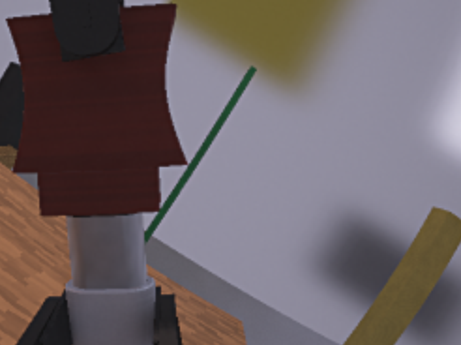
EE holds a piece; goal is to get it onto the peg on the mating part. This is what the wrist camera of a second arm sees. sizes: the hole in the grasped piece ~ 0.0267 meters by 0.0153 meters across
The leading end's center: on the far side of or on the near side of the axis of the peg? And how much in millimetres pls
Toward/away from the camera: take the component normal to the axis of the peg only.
Unclear from this view: probably between 3.0 mm to the near side and 12.0 mm to the far side. A closer look or another angle would help.
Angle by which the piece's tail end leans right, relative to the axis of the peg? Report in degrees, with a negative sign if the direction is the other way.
0
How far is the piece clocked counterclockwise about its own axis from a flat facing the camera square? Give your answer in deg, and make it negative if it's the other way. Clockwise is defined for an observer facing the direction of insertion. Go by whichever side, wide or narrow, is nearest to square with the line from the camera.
-9
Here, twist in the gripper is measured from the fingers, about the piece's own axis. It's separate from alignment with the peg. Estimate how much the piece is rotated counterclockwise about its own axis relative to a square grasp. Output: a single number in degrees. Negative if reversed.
0
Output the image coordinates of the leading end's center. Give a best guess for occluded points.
[104, 207]
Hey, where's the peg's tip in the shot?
[103, 212]
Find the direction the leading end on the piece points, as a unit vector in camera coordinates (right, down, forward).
[0.07, 0.99, -0.08]
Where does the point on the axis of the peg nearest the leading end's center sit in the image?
[103, 207]
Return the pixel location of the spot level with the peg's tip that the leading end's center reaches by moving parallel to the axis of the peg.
[104, 212]
